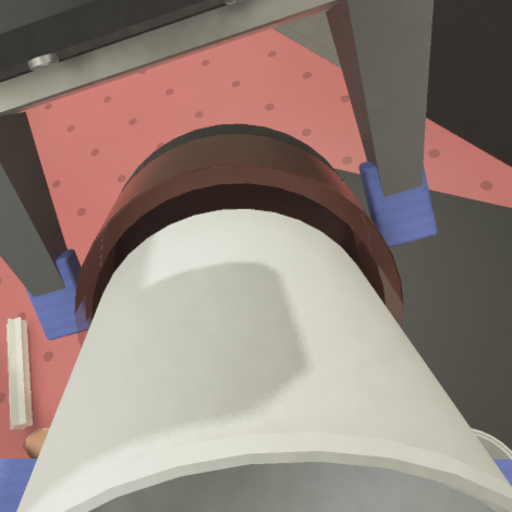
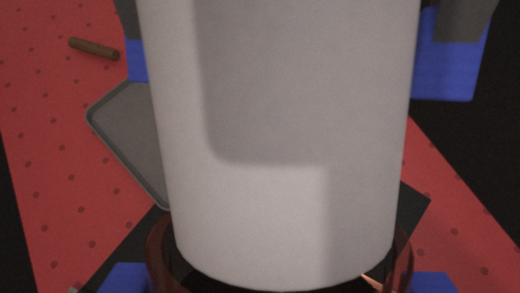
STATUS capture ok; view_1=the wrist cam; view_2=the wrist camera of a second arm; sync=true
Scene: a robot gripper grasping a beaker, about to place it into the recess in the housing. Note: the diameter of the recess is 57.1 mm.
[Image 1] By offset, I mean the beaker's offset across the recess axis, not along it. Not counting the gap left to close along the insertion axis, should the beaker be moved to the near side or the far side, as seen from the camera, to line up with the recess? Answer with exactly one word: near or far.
near
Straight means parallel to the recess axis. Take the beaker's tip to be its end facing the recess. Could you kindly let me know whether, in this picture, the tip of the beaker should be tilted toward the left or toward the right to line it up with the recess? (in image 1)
The tip should be tilted toward the right.
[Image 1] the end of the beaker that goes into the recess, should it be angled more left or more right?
right
